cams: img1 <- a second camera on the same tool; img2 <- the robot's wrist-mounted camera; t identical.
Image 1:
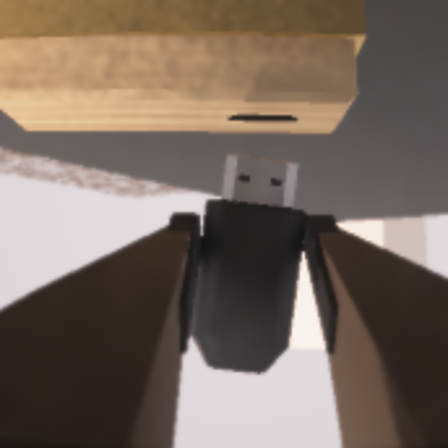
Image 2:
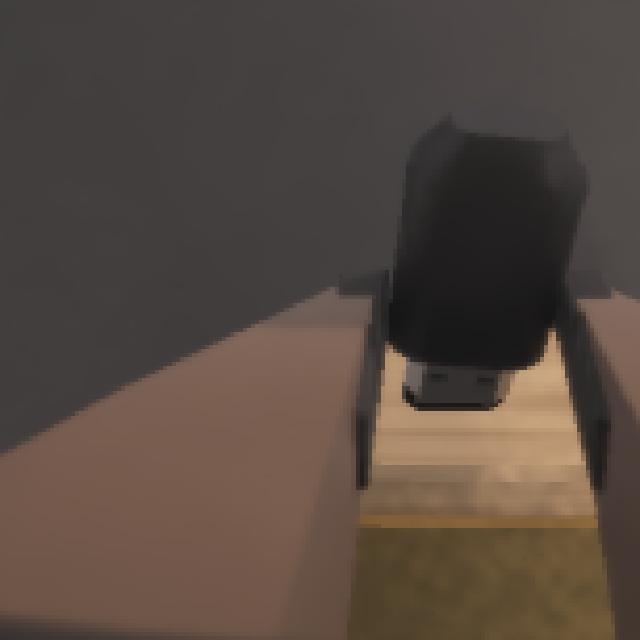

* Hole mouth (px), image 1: (263, 118)
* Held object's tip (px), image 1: (262, 158)
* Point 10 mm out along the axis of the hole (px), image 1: (263, 165)
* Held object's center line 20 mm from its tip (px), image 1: (249, 260)
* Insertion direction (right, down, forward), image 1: [0.01, -0.98, 0.18]
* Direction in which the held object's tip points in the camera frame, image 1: [0.12, -0.99, 0.01]
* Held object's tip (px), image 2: (456, 388)
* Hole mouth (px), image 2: (453, 396)
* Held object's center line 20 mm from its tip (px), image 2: (478, 275)
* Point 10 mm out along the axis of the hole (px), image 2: (454, 357)
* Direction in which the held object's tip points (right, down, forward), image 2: [-0.12, 0.79, 0.60]
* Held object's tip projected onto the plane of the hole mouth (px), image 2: (455, 425)
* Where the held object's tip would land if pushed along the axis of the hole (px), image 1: (262, 111)
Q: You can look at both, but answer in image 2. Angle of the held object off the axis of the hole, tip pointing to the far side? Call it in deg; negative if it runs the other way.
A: -10
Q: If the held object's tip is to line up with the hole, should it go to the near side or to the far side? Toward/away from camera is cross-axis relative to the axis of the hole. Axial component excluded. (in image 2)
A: Far side
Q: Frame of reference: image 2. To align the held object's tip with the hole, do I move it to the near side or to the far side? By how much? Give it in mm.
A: 4.8 mm to the far side
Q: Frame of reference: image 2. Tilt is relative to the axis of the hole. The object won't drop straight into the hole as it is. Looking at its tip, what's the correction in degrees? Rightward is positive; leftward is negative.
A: +6°
